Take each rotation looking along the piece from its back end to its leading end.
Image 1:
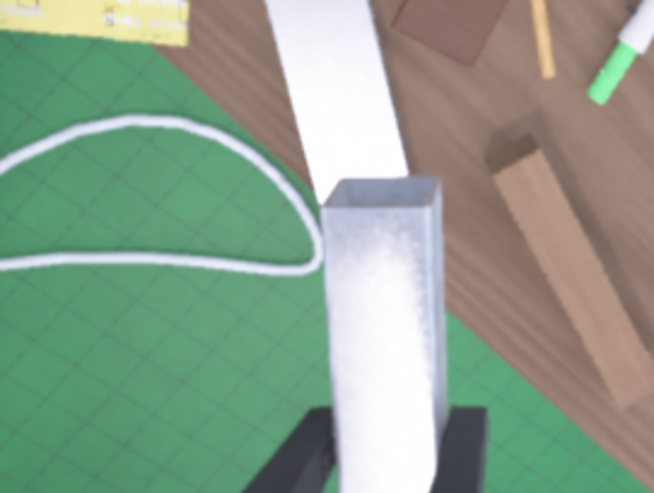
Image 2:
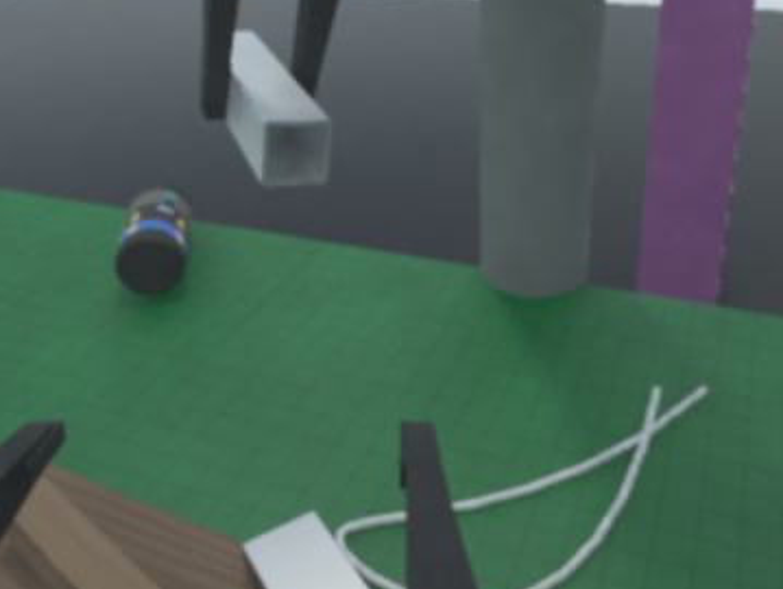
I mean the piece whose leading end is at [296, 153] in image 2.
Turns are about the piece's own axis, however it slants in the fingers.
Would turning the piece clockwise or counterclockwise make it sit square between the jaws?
counterclockwise

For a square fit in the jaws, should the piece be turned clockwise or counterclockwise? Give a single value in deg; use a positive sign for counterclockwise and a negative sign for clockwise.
+4
